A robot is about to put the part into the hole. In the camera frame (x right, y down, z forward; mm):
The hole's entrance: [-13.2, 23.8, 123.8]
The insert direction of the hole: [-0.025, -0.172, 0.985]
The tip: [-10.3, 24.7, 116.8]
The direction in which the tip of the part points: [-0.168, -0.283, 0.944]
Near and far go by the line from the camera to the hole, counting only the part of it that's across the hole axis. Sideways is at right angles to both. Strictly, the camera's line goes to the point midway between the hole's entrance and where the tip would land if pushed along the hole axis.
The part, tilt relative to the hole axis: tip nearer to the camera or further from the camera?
nearer
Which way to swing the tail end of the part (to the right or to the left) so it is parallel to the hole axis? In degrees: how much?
9° left
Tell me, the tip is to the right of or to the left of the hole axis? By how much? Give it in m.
0.003 m right
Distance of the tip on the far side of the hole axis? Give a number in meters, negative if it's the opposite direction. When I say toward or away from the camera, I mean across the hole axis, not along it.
-0.001
